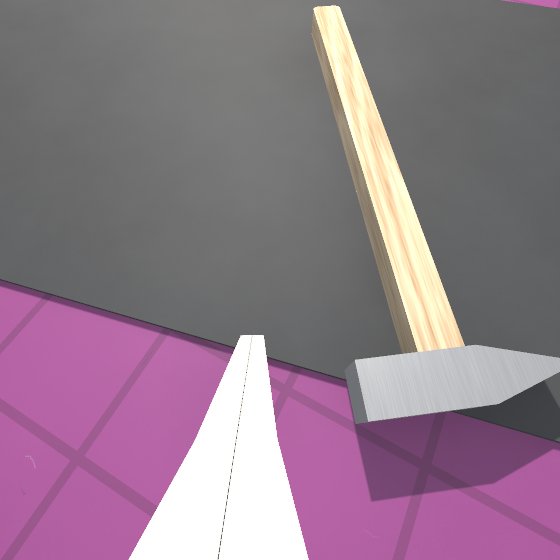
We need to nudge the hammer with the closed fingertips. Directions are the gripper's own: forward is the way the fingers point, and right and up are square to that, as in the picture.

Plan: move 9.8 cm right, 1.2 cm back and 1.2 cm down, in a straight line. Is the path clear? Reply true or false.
false

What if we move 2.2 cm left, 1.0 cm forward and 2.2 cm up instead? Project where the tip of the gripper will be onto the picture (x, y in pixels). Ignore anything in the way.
(198, 289)

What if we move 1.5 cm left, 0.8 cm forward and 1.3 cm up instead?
(215, 311)

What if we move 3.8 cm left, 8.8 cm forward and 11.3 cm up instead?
(184, 76)

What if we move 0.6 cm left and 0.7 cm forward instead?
(240, 339)
